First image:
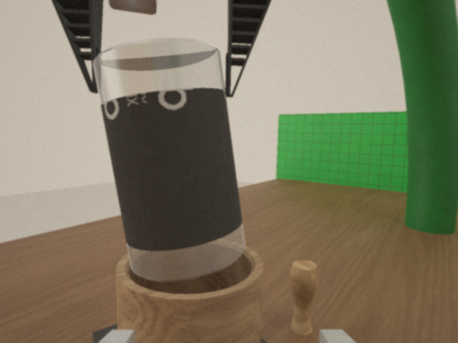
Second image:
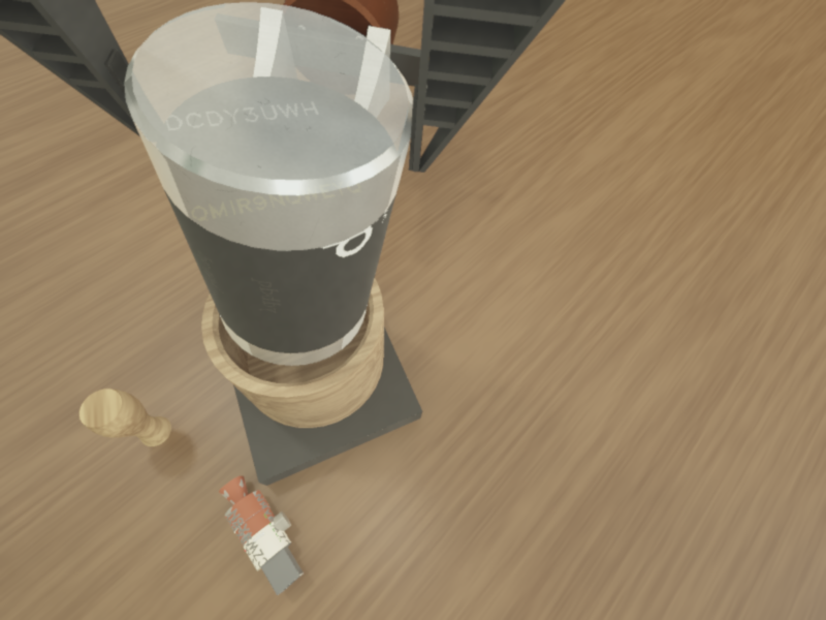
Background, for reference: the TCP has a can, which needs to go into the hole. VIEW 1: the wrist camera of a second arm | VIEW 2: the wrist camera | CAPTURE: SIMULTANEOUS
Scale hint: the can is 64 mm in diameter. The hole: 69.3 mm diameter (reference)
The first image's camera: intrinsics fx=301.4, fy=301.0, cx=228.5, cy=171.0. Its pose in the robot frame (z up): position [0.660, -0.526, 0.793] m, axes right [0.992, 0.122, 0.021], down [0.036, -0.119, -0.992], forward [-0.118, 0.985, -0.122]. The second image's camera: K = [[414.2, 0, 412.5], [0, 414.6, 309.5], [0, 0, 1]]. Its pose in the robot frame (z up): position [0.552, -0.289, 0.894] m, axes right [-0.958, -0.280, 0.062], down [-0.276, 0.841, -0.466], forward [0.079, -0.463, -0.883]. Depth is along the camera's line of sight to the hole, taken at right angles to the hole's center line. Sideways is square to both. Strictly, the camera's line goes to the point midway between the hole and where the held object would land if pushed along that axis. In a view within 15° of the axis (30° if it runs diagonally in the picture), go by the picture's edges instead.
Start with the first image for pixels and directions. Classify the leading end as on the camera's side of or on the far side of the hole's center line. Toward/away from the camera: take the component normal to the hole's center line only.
Camera's side
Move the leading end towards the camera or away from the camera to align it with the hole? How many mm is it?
Away, 2.7 mm
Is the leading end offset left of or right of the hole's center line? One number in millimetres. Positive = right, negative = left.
-1.1
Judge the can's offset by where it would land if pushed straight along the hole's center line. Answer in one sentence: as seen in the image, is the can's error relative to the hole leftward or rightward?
Its error is leftward.
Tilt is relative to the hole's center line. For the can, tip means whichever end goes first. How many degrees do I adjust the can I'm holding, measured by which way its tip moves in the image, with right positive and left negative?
-9°
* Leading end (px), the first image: (190, 254)
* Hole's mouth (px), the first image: (191, 260)
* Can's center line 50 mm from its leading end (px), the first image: (176, 168)
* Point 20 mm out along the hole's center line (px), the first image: (192, 227)
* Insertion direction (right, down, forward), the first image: [-0.02, 0.99, 0.12]
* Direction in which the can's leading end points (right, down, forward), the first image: [0.13, 0.98, 0.13]
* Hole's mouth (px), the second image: (294, 310)
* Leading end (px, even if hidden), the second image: (296, 300)
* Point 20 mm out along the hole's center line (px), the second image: (285, 288)
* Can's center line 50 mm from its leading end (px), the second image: (291, 234)
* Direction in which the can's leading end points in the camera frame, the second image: [-0.21, 0.44, 0.87]
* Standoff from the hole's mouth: 4.8 mm
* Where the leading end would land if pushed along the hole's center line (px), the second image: (298, 305)
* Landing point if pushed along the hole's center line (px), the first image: (189, 262)
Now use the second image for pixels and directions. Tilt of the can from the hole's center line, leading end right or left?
Left
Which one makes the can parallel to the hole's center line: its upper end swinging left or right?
Left
